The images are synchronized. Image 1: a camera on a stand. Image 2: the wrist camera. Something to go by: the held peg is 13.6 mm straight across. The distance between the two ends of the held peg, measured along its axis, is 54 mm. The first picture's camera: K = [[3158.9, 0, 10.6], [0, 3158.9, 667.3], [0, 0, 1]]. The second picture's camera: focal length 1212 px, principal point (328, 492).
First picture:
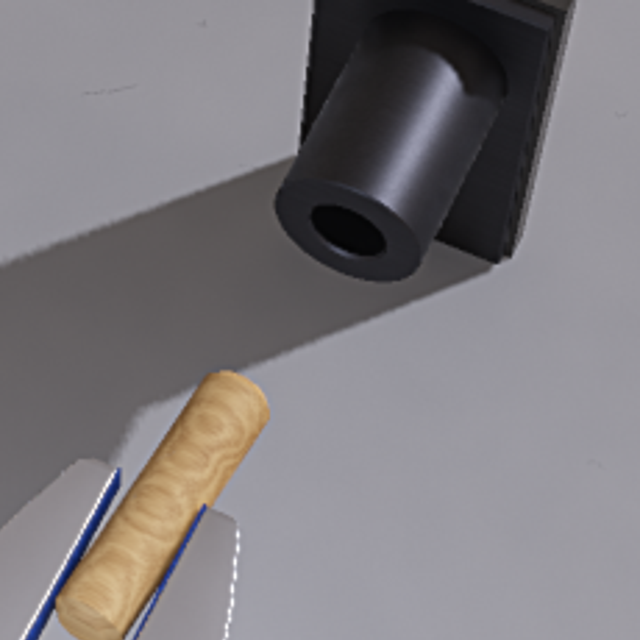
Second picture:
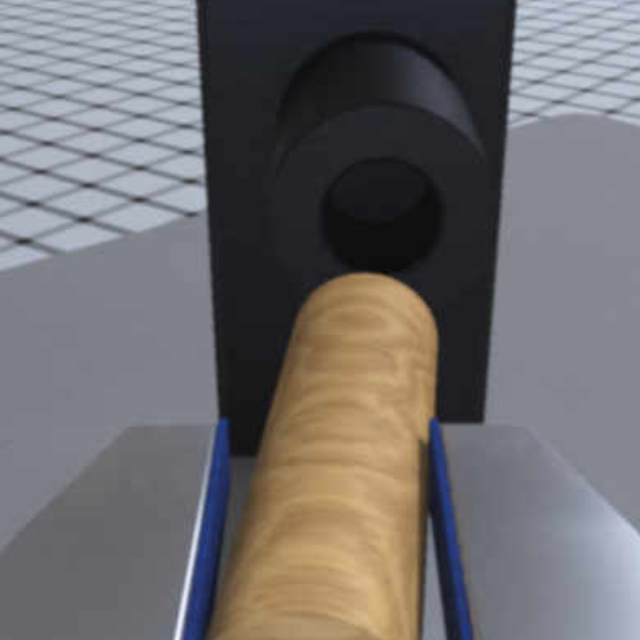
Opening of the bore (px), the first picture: (346, 232)
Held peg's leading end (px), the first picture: (242, 389)
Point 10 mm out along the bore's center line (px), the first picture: (323, 276)
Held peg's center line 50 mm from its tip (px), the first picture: (93, 613)
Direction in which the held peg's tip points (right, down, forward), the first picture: [0.53, -0.79, 0.32]
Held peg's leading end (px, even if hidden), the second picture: (366, 332)
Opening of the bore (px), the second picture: (381, 220)
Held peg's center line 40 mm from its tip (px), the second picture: (324, 583)
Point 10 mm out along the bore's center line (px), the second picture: (384, 250)
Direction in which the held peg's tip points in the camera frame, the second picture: [0.10, -0.54, 0.84]
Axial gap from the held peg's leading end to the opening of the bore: 38 mm
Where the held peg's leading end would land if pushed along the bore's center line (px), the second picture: (358, 200)
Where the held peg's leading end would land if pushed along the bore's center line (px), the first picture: (332, 218)

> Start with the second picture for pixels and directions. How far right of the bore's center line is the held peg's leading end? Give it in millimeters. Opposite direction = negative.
-3

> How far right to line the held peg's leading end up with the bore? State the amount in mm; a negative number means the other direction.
3

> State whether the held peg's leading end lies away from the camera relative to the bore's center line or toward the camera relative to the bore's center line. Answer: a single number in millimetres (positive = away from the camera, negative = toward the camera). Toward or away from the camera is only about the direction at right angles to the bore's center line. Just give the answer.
-3

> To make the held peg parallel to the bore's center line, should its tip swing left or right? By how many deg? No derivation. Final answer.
Left, 5.6°

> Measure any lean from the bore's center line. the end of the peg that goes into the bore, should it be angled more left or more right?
left

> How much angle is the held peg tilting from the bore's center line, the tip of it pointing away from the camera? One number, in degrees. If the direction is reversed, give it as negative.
0.0

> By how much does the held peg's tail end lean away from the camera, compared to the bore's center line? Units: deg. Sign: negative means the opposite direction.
0.0
